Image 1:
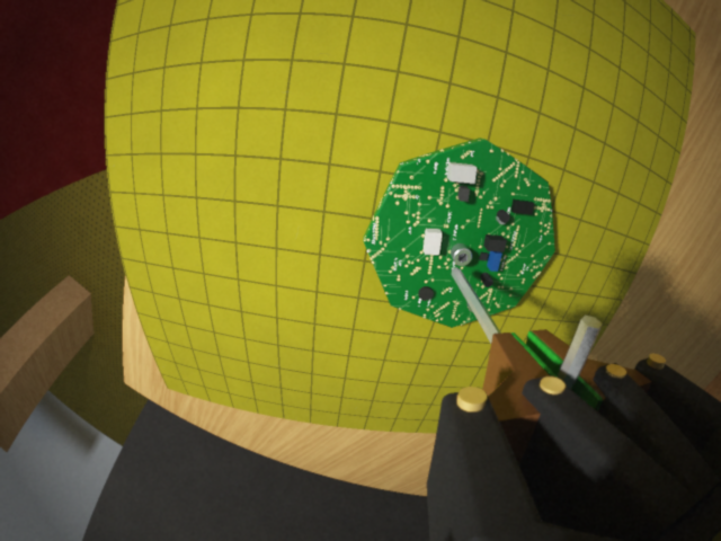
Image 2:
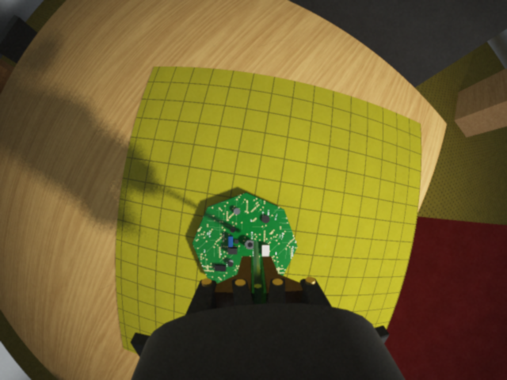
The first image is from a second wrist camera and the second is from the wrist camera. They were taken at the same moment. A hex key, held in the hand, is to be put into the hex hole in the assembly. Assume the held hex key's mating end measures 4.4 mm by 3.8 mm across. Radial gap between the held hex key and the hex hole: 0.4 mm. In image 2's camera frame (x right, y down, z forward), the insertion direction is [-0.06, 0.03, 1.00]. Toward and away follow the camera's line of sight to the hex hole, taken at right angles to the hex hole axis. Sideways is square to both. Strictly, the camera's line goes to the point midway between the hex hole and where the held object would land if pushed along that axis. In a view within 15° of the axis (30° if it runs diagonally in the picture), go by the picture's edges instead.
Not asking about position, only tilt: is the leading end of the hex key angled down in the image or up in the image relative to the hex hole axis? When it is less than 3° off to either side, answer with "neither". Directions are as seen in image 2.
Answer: Up
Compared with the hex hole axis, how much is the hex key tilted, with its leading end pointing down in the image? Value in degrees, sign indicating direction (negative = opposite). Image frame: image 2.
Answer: -4
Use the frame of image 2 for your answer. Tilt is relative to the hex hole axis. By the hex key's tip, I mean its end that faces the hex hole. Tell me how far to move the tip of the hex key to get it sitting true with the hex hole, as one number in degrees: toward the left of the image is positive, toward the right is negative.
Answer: 2°
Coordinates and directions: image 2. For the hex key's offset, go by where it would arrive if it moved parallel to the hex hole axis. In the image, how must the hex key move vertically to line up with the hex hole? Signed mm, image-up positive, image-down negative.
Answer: -3 mm
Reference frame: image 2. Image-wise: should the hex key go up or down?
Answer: Down
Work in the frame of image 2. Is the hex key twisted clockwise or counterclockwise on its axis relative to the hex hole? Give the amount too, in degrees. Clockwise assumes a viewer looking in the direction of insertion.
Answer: Can't tell exactly from this view: probably between 20° clockwise and 10° counterclockwise. I'd look again from closer, or from another side.
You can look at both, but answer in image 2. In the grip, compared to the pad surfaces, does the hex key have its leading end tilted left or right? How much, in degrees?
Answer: 1° right
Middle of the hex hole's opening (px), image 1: [463, 257]
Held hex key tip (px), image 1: [455, 271]
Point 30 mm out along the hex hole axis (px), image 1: [483, 294]
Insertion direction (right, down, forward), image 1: [0.01, -0.49, 0.87]
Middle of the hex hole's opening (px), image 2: [250, 244]
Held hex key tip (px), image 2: [255, 243]
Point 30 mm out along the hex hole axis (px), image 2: [250, 253]
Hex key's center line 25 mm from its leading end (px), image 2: [256, 252]
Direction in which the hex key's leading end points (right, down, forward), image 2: [-0.03, -0.04, 1.00]
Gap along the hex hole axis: 7 mm
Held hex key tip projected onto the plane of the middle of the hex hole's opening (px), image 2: [255, 241]
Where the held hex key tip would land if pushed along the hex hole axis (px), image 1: [452, 264]
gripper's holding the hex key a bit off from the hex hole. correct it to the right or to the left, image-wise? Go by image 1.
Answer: to the right
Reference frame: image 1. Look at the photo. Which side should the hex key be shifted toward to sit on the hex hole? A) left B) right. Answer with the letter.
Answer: B
